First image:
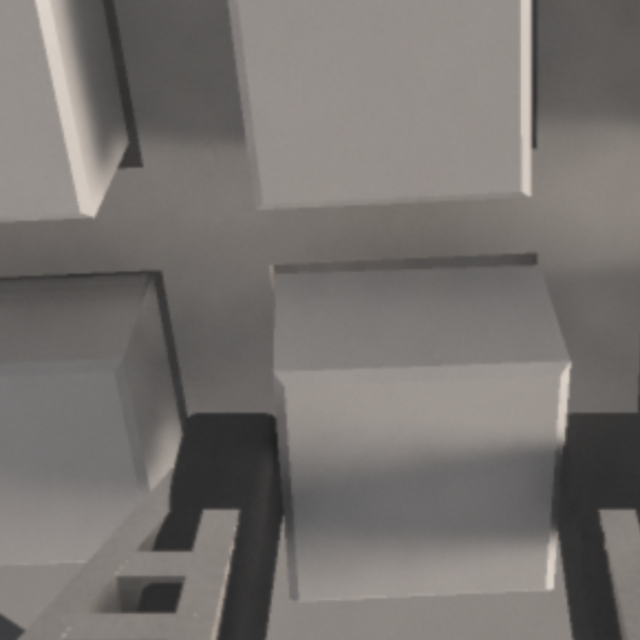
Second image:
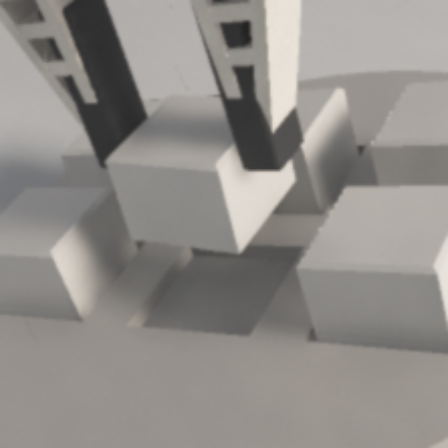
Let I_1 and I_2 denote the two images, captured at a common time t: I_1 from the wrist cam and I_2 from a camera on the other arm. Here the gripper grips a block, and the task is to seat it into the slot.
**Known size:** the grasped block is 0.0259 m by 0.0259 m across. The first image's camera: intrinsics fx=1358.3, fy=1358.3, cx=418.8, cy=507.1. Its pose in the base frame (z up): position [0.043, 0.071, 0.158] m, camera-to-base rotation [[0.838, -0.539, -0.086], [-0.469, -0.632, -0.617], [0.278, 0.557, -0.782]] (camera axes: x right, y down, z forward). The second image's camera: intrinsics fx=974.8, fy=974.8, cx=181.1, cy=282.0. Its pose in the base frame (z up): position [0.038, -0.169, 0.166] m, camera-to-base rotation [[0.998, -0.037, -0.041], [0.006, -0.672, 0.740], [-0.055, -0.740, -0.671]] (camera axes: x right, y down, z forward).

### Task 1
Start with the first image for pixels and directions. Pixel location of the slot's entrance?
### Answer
[409, 374]

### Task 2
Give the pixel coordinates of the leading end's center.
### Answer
[408, 378]

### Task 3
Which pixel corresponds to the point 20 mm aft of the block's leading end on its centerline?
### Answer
[422, 489]

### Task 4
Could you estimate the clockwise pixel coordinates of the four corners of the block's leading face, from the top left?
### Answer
[286, 277], [528, 269], [517, 468], [298, 478]

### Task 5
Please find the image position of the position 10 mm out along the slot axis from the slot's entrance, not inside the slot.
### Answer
[409, 421]

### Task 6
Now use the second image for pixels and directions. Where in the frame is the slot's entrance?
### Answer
[216, 285]

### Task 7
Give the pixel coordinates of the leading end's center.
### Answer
[214, 213]

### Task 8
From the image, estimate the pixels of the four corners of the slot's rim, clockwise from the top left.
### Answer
[188, 243], [304, 246], [249, 336], [126, 325]

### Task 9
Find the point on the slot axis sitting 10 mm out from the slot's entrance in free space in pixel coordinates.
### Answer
[202, 248]

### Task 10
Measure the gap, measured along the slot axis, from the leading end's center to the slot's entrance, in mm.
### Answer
13.5 mm

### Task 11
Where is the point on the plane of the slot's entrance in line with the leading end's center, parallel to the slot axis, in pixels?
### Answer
[232, 264]

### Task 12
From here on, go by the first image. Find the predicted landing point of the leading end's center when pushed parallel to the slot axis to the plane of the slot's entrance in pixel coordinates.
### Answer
[409, 316]

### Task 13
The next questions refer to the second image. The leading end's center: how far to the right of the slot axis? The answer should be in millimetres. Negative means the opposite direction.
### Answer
4.8

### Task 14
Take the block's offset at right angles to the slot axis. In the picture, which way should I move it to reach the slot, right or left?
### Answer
left

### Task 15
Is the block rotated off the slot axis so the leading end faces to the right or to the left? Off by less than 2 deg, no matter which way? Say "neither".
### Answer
left

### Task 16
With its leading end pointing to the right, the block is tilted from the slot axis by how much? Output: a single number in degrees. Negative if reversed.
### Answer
-3

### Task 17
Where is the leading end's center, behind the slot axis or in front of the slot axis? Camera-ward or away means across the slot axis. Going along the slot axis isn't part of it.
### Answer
behind

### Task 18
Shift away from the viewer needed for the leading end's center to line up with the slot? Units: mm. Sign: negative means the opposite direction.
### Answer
-5.9

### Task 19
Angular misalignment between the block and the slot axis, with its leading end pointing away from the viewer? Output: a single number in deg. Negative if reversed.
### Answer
3

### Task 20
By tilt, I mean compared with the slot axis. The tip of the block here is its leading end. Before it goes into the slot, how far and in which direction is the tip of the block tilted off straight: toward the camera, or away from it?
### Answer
3° away from the camera

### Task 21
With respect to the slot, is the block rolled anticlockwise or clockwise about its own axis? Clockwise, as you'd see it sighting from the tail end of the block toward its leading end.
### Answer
clockwise

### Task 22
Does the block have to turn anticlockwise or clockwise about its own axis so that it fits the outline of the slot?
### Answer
anticlockwise

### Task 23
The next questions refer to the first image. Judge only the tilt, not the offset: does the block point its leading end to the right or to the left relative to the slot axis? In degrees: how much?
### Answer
left, 4 deg

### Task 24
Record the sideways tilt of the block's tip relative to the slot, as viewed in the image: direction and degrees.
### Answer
Left, 4°
